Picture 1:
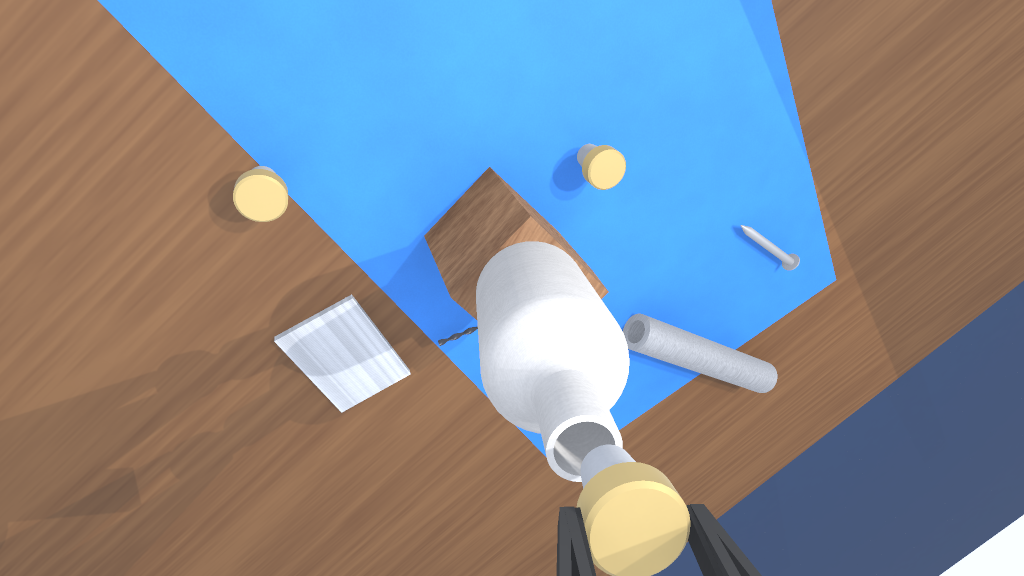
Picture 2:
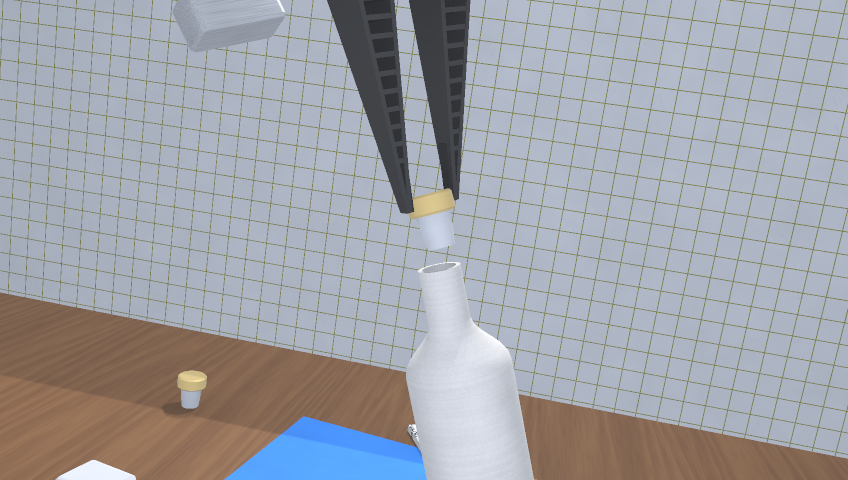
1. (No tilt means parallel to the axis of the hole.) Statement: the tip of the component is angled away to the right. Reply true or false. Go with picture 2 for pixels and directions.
true
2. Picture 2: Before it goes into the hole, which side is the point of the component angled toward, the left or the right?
It's angled toward the right.
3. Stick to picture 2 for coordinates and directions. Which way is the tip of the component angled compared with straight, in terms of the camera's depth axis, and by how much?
Toward the camera, 6°
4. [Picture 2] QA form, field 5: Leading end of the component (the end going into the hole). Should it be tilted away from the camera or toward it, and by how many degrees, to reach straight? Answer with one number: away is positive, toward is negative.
6°
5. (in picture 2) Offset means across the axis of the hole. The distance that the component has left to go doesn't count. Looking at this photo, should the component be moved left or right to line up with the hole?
It should be moved left.
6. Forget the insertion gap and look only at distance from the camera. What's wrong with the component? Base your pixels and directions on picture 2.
Too far from the camera.
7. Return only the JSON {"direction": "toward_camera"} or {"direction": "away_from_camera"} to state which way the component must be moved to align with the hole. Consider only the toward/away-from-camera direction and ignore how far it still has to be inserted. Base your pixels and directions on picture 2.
{"direction": "toward_camera"}
